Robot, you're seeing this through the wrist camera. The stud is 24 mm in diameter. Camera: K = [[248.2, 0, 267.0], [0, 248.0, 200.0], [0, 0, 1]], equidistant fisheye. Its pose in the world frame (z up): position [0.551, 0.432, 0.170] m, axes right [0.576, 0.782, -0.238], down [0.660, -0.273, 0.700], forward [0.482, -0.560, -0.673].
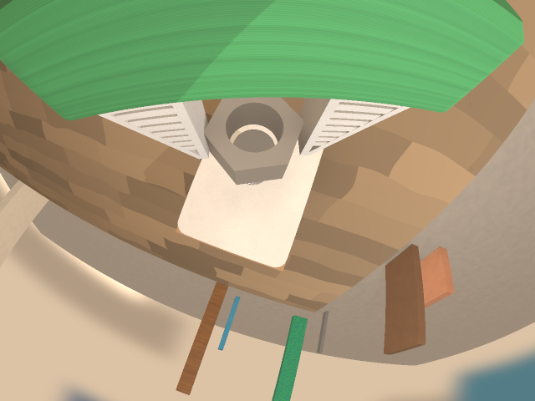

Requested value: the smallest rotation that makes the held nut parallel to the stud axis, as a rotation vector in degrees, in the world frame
[4, 4, -1]
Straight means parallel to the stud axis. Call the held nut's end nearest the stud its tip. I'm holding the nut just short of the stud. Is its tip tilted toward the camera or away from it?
Toward the camera.
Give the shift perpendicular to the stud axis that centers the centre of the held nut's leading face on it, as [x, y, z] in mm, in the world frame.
[0.0, 0.2, -0.2]
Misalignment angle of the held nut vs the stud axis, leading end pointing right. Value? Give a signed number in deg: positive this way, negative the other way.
-1
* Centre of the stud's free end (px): [253, 148]
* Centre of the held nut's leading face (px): [253, 145]
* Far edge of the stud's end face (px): [254, 130]
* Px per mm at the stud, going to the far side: 1.8
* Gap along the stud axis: 5.5 mm
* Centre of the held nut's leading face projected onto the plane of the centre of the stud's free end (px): [253, 149]
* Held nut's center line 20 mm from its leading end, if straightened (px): [254, 130]
